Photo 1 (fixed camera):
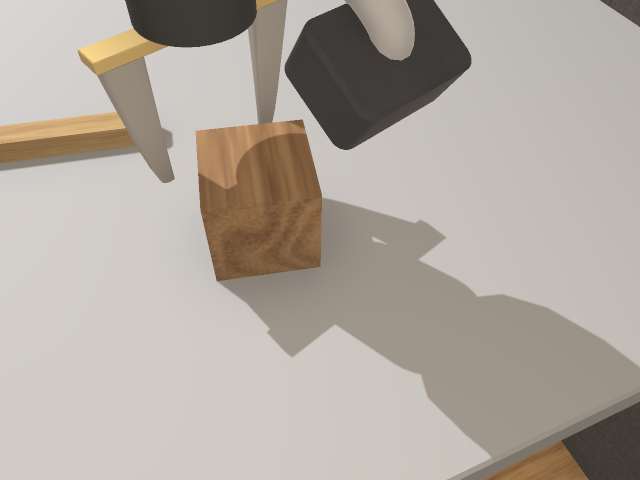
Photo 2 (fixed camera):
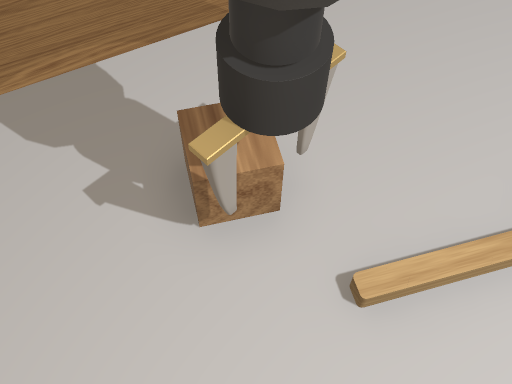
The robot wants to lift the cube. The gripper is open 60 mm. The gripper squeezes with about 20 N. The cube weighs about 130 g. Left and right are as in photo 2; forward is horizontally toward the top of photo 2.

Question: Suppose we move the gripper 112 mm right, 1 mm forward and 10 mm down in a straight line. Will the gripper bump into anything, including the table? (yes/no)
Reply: no
